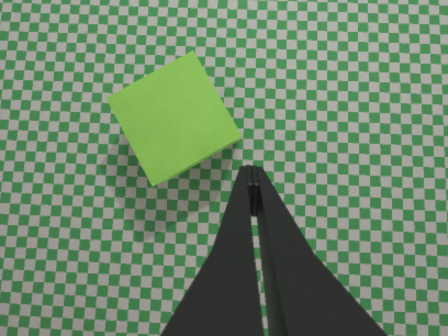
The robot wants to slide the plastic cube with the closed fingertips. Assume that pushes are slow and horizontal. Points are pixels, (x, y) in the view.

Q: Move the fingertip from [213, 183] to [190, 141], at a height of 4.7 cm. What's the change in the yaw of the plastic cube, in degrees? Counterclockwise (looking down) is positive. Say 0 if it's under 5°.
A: 0

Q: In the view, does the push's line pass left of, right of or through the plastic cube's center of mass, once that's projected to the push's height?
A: Through it
